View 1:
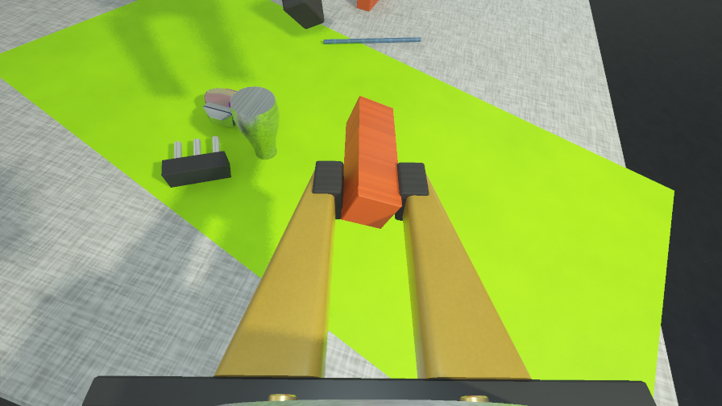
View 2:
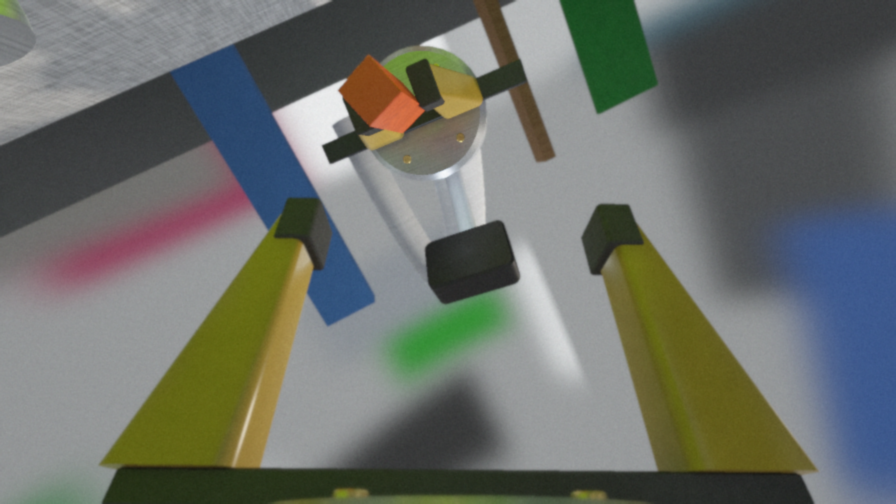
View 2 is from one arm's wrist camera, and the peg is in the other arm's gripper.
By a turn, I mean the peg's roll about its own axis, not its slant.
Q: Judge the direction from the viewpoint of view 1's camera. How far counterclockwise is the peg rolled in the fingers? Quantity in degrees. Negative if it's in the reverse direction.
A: -22
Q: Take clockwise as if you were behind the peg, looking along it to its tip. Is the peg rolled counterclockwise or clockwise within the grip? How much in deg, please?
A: 22 deg clockwise
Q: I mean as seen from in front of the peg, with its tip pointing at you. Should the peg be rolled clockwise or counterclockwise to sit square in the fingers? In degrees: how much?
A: 22 deg clockwise
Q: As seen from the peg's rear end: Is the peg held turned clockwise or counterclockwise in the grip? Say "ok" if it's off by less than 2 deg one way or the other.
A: Clockwise
